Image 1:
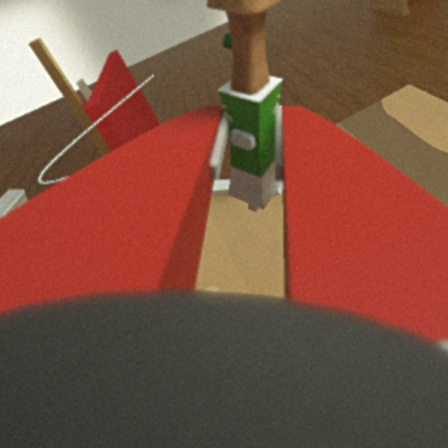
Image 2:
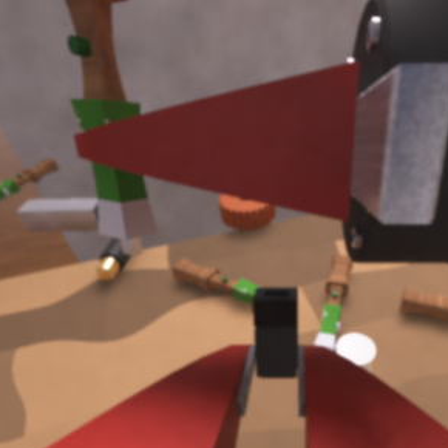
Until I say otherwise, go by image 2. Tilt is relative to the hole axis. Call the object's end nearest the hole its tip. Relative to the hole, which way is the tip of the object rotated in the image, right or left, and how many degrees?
Left, 2 degrees

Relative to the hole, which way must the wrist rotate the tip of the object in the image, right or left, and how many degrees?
Right, 2 degrees

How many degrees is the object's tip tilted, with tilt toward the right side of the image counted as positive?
-2°

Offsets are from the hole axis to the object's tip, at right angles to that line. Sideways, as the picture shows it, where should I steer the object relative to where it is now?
Further right

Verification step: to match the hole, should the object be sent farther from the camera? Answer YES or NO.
NO

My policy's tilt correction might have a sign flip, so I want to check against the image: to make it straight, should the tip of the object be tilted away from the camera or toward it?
The tip should be tilted toward the camera.

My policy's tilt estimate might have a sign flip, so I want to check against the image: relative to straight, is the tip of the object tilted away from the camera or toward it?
The tip is tilted away from the camera.

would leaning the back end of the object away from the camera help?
yes
